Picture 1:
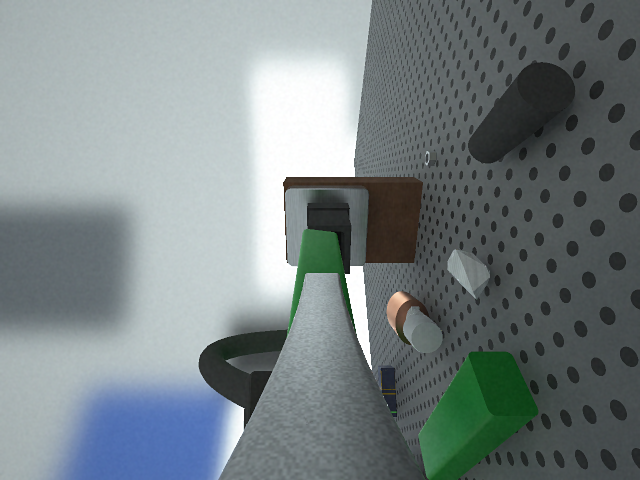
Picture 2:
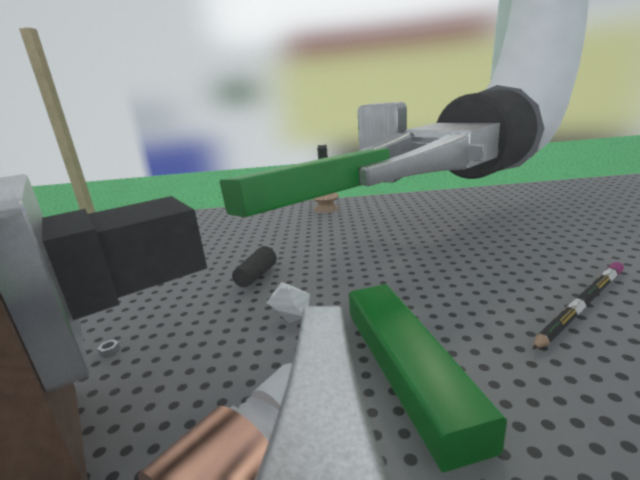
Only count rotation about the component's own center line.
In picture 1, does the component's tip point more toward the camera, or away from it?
Away
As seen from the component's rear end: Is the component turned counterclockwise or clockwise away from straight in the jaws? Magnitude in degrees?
Clockwise, 7 degrees
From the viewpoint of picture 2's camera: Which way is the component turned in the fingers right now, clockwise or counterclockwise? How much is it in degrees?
Counterclockwise, 7 degrees
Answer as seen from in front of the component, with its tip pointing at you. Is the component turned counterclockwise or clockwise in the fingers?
Counterclockwise
